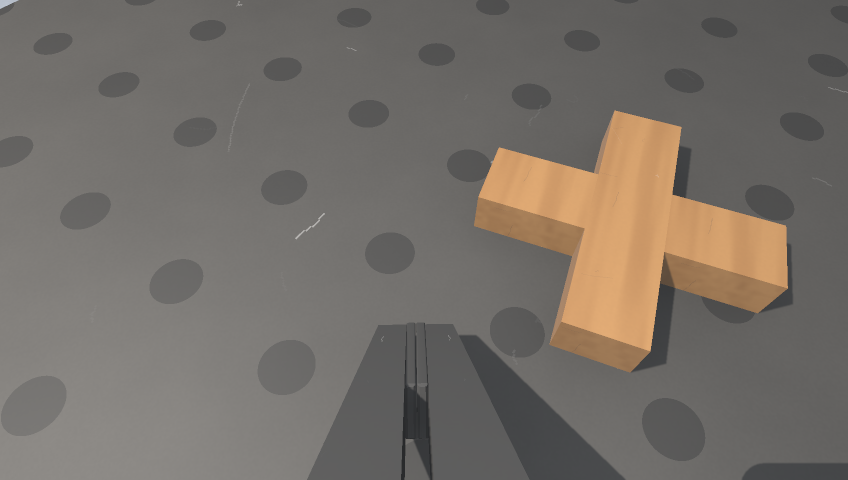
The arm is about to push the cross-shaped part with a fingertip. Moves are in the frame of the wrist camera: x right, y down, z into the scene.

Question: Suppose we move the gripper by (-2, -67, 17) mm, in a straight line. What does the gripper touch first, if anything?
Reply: Nothing

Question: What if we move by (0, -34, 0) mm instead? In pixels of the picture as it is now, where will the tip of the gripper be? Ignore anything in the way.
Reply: (415, 208)
